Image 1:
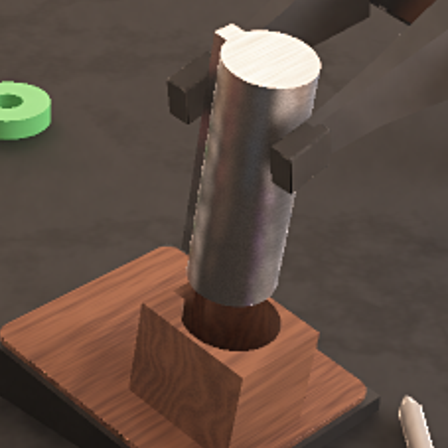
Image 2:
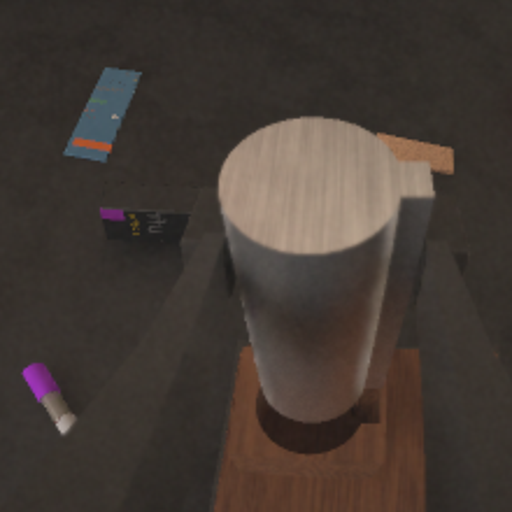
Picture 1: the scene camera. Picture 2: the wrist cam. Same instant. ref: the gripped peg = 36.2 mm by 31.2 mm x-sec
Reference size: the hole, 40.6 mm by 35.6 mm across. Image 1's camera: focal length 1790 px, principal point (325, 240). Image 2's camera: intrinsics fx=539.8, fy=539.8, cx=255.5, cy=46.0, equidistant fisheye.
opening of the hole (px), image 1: (230, 317)
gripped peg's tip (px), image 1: (232, 275)
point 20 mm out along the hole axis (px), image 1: (239, 273)
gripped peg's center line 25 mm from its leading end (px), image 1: (242, 219)
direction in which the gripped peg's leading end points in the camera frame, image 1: [-0.17, 0.76, 0.63]
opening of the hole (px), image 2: (310, 404)
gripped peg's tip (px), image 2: (313, 374)
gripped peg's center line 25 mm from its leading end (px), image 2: (312, 340)
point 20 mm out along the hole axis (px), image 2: (311, 386)
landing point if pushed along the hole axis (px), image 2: (311, 394)
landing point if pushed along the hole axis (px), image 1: (223, 321)

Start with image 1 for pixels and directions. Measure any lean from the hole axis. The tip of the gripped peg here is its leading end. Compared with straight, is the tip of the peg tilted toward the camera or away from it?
The tip is tilted 3° away from the camera.

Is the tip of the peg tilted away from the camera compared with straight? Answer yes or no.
yes

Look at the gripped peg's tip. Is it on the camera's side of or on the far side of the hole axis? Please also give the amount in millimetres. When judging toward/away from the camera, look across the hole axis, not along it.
2.9 mm to the camera's side

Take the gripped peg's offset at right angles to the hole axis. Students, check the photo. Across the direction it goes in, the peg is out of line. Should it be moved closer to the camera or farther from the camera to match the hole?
Farther

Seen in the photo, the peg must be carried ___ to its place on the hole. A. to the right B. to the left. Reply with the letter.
A

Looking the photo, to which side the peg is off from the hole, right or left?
Left
